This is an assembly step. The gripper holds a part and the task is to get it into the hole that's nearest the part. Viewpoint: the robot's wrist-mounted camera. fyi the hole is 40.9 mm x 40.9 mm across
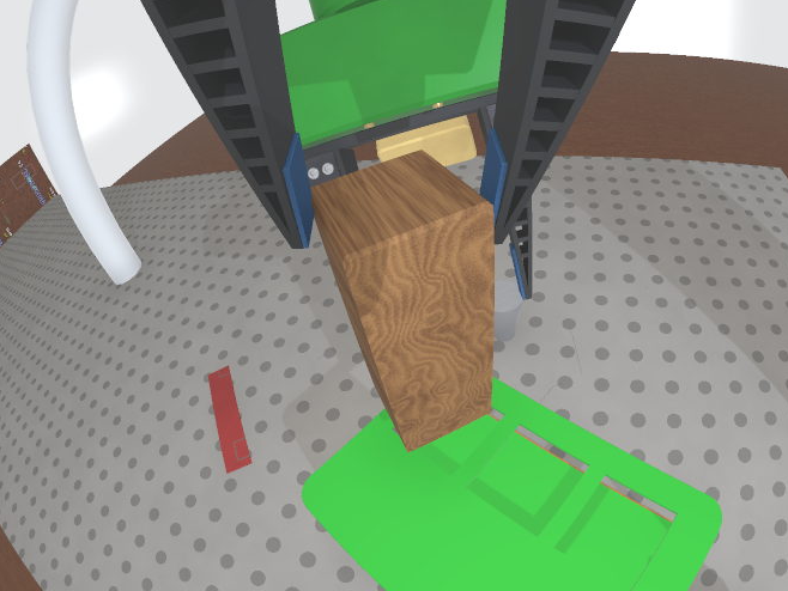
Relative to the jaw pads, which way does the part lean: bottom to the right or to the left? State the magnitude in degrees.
right, 8.0 deg
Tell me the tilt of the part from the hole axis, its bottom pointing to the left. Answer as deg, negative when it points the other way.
3.5
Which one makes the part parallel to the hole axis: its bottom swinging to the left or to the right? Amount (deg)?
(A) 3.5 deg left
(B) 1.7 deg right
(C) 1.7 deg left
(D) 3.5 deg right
D
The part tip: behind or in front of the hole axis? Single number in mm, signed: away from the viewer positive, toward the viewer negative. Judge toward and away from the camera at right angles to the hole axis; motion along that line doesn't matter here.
3.3
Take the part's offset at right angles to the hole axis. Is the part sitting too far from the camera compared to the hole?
Yes
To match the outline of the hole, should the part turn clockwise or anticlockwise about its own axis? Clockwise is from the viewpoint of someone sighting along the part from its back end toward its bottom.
anticlockwise
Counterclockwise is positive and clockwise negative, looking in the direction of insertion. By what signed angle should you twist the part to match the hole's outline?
+21.4°
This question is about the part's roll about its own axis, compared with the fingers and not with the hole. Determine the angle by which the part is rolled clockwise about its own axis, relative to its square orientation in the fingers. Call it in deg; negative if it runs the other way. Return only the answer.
-22.4
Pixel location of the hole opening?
(447, 422)
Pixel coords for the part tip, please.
(430, 399)
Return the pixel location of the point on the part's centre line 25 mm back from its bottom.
(424, 370)
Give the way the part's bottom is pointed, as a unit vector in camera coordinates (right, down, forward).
[0.16, 0.77, 0.61]
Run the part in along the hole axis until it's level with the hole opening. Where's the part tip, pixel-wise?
(436, 420)
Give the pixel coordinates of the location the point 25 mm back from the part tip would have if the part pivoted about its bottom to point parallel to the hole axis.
(421, 371)
